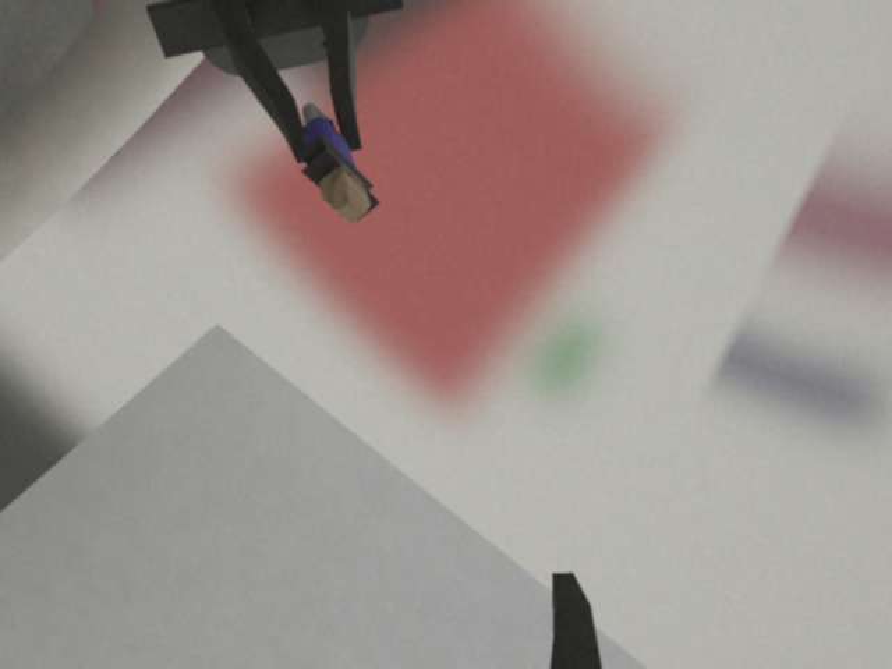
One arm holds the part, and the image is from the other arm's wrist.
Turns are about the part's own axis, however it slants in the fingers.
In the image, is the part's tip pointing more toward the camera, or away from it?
Toward

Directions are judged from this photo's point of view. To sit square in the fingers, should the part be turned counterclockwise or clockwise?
Clockwise

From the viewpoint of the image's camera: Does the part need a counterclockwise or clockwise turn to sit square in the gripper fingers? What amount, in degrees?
30° clockwise

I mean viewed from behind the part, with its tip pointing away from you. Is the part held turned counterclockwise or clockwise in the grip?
Clockwise
